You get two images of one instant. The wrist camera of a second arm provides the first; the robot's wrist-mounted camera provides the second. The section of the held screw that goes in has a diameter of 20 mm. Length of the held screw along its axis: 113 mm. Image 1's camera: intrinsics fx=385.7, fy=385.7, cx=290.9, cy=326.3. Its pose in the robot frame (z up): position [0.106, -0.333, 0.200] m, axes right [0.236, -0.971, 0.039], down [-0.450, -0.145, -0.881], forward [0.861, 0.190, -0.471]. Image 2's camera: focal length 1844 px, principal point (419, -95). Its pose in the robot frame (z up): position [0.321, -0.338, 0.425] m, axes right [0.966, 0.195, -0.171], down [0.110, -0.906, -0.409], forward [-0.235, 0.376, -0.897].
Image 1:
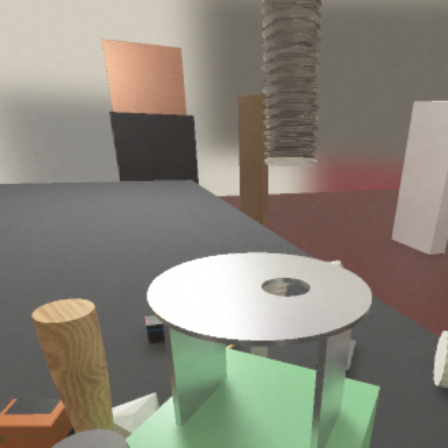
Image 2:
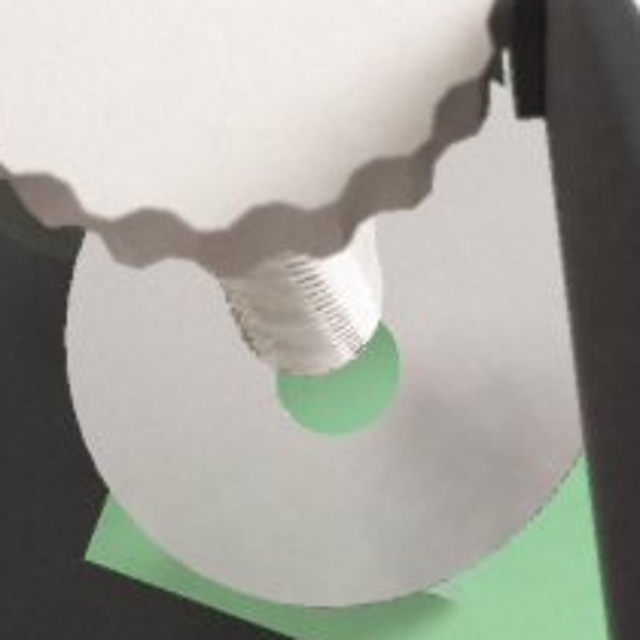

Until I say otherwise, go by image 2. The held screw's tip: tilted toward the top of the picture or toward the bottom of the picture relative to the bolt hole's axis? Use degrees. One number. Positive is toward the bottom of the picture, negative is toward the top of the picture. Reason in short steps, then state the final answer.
Tip at (308, 304)
50 mm back along its center line: (278, 185)
If it were straight, that would be at (205, 205)
The difference has a component of 17.7 px toward the top of the picture
At about 8.96 px/mm, that's 17.7 / 8.96 = 2.0 mm
Its tail end leans asin(2.0 / 50) = 2° that way, so its tip points toward the bottom of the picture
So: 2

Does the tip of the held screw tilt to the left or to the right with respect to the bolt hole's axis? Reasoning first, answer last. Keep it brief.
Tip at (308, 304)
50 mm back along its center line: (278, 185)
If it were straight, that would be at (205, 205)
The difference has a component of 70.8 px to the right
At about 8.92 px/mm, that's 70.8 / 8.92 = 7.9 mm
Its tail end leans asin(7.9 / 50) = 9° that way, so its tip points to the left
So: Left

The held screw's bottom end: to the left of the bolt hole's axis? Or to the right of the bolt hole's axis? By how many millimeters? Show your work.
Tip at (308, 304), bolt hole at (336, 368)
Gap along the axis ≈ 45.9 mm
Pushed straight in, it lands at (374, 367)
Its miss has a component of 38.5 px to the right
Scale that way ≈ 6.29 px/mm
Offset = 38.5 / 6.29 = 6.1 mm
So: Right, 6.1 mm
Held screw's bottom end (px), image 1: (290, 164)
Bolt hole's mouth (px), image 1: (285, 286)
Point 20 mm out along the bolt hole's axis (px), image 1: (287, 238)
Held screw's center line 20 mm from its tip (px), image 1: (291, 102)
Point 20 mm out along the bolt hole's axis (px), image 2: (307, 343)
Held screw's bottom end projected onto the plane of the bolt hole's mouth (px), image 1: (286, 281)

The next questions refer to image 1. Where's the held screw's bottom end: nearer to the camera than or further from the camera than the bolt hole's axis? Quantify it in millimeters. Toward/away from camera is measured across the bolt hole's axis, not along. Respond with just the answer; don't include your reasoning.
Further, 6.1 mm

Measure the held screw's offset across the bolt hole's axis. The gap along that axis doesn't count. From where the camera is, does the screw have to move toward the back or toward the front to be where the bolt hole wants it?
front

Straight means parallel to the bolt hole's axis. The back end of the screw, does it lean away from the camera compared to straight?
Yes

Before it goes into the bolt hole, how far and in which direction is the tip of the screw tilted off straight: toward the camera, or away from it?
9° toward the camera
